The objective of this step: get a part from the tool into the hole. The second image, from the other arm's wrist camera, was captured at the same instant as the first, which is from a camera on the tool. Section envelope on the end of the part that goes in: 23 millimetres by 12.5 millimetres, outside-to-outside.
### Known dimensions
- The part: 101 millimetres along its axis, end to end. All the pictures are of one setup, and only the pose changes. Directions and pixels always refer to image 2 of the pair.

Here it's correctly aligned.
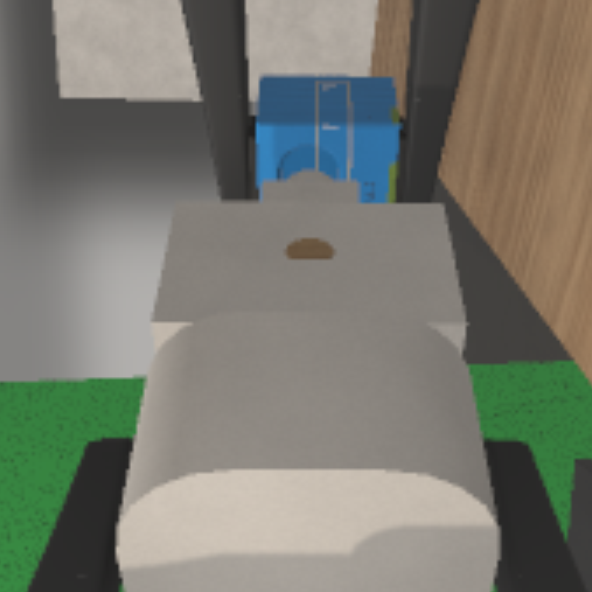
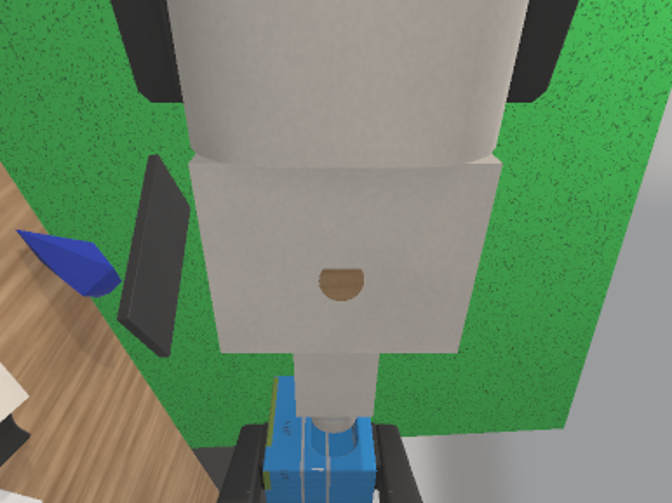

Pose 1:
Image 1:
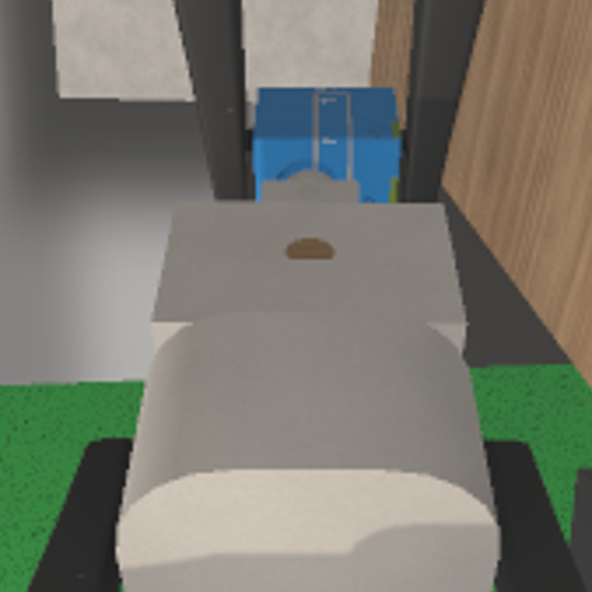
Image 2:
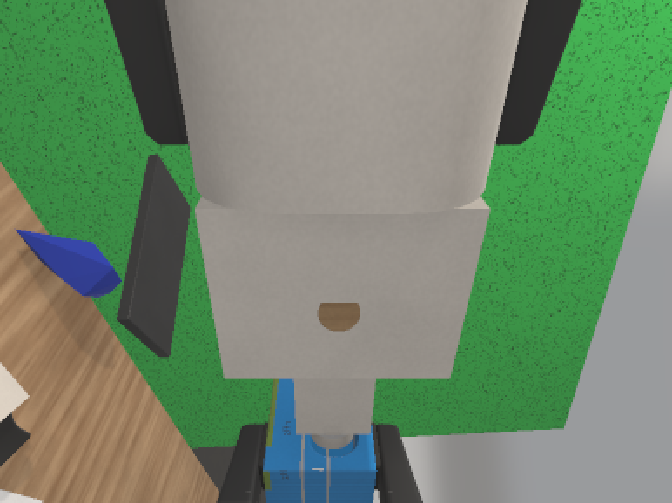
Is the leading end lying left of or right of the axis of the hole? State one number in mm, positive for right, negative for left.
-0.2
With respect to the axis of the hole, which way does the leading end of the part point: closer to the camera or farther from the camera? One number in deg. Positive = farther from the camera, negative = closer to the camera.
0
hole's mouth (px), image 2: (332, 425)
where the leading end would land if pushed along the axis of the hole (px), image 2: (331, 425)
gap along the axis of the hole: 1.4 mm

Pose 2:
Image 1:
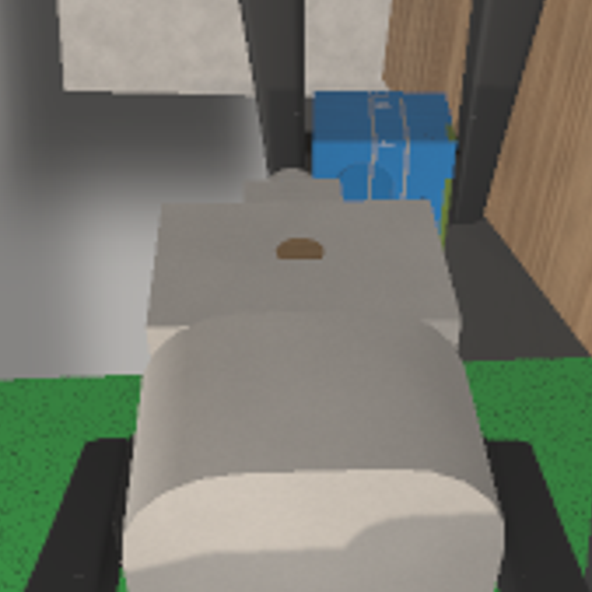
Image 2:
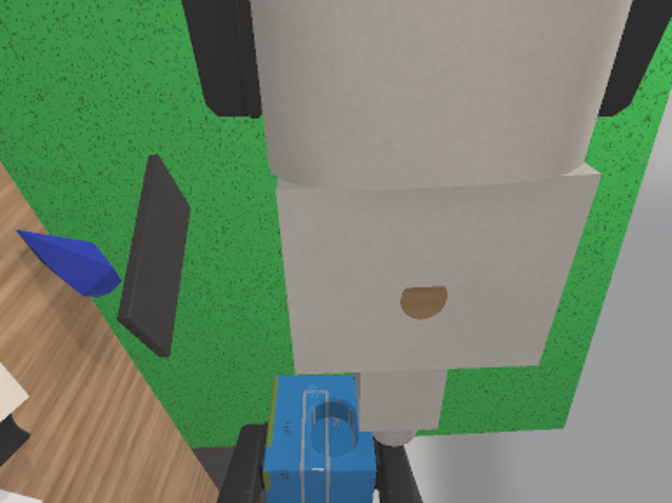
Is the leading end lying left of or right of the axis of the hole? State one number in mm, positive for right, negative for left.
+16.6
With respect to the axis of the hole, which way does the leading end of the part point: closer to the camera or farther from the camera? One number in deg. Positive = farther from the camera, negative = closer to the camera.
+1
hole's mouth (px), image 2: (332, 425)
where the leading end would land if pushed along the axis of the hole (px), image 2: (388, 434)
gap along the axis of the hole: 6.6 mm

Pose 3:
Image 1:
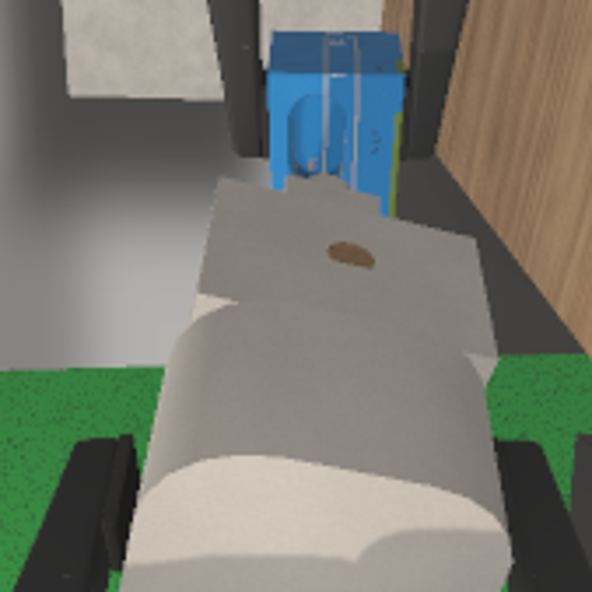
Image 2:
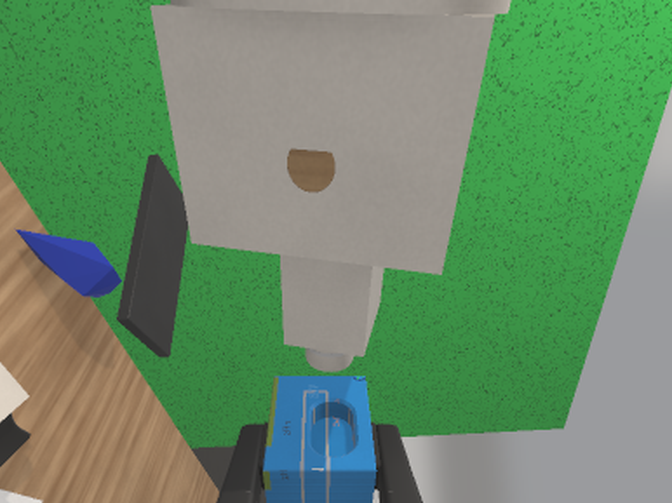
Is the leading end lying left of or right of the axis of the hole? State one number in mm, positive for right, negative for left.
-0.2
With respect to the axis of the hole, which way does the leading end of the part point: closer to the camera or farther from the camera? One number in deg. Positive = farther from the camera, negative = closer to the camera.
0
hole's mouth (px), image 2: (332, 425)
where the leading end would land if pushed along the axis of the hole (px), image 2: (332, 415)
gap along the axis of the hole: 25.0 mm

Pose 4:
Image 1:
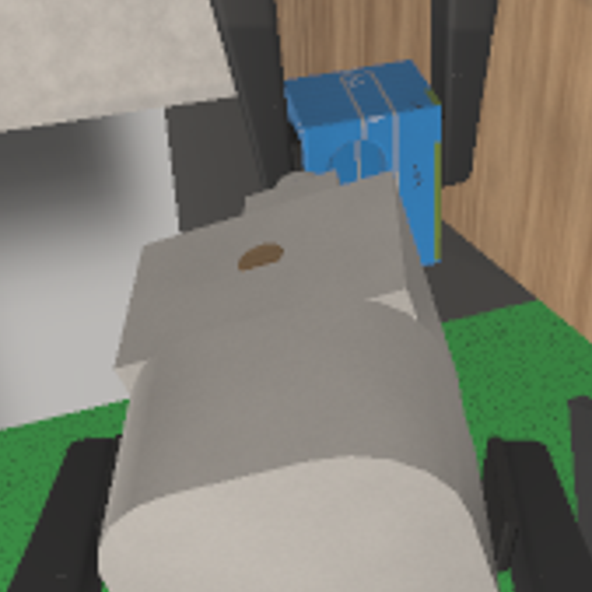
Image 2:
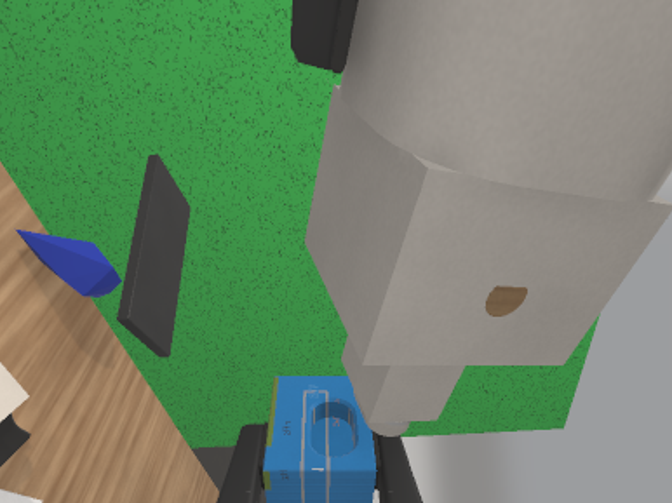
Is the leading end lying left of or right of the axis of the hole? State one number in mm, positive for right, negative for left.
+13.1
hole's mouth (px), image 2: (332, 425)
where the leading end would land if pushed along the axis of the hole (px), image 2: (376, 428)
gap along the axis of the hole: 7.8 mm

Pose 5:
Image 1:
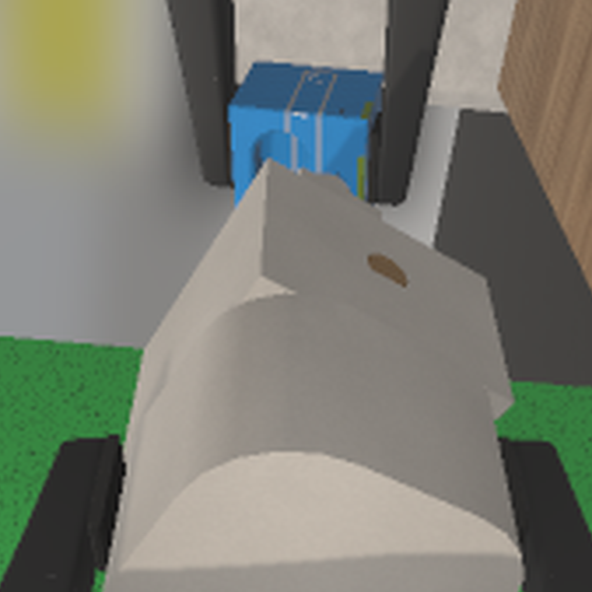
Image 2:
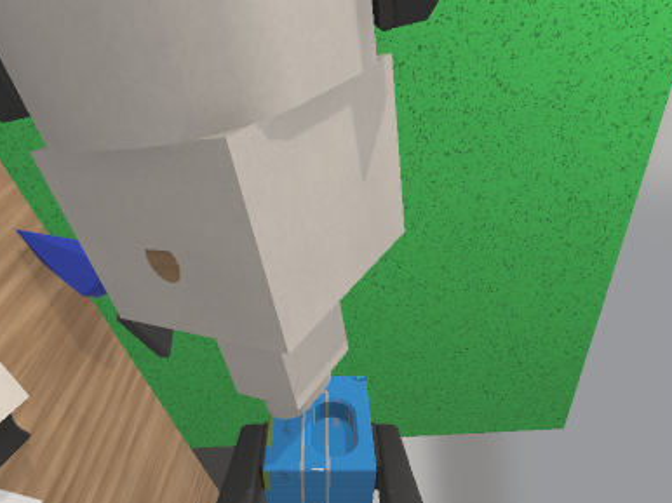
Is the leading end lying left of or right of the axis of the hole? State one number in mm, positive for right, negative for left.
-9.1
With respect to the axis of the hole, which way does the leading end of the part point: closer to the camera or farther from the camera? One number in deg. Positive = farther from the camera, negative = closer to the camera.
0
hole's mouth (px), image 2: (332, 425)
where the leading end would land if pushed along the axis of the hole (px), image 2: (301, 426)
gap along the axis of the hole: 13.2 mm
